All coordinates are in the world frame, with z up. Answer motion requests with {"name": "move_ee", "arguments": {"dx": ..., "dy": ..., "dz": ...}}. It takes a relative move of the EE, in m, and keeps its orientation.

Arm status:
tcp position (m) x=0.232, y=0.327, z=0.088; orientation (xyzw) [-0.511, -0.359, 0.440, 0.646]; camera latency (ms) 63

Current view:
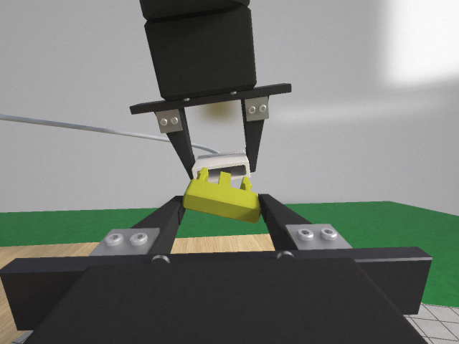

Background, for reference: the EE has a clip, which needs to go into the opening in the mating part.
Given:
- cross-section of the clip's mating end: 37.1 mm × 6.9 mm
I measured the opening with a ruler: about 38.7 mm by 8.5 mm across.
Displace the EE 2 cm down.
{"name": "move_ee", "arguments": {"dx": 0.000, "dy": 0.000, "dz": -0.020}}

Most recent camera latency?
63 ms
